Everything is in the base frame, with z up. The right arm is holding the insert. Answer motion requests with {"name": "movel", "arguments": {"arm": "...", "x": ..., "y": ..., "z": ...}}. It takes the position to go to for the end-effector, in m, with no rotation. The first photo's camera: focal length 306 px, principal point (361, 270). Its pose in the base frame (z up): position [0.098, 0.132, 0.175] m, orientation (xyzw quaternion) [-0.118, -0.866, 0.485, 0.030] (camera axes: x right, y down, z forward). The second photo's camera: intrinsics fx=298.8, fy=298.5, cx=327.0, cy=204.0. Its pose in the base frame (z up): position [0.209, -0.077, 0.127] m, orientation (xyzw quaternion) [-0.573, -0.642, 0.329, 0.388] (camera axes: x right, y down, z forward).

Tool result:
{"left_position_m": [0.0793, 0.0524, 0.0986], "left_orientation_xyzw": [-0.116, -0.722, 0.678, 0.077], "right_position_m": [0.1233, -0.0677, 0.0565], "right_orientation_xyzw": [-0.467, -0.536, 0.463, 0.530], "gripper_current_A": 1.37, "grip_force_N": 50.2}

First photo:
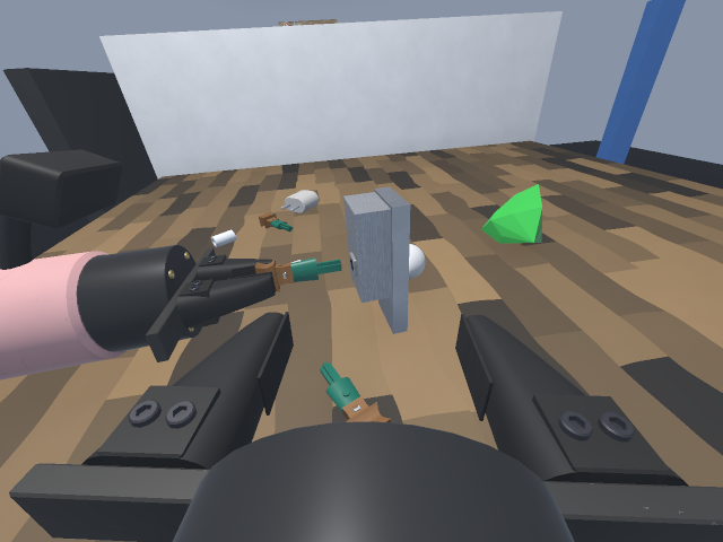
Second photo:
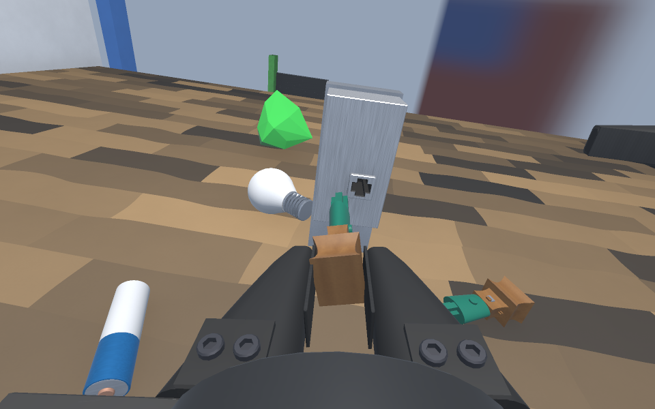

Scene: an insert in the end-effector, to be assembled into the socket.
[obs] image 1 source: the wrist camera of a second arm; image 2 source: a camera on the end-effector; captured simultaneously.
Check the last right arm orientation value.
[-0.467, -0.536, 0.463, 0.530]
